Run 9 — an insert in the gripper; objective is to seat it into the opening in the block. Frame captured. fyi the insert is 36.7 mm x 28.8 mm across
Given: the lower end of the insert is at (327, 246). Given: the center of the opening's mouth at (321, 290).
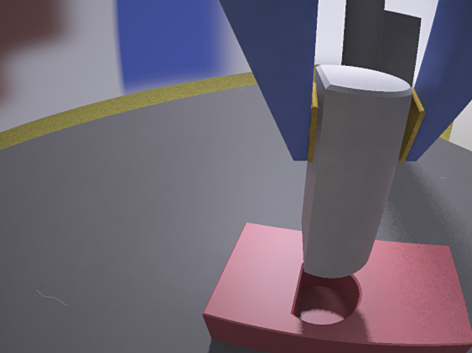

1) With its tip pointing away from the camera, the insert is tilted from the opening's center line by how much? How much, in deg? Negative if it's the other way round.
0

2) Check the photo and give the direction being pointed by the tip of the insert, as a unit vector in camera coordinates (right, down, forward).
[-0.07, 0.88, 0.48]

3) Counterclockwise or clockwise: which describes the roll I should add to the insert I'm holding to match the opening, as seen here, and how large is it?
Clockwise, 11°.

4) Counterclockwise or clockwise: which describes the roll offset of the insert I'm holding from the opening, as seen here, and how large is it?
Counterclockwise, 11°.

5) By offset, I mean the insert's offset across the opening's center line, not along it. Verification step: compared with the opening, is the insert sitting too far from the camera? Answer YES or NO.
YES

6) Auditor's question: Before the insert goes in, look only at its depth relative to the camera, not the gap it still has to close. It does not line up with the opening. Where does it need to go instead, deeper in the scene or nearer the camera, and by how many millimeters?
Nearer the camera, 3.4 mm

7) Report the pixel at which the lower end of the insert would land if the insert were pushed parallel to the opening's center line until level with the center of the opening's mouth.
(321, 284)

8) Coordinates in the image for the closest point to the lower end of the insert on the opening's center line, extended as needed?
(327, 251)

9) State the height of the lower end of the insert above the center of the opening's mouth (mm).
26.9 mm

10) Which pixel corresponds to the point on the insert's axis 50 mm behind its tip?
(345, 136)
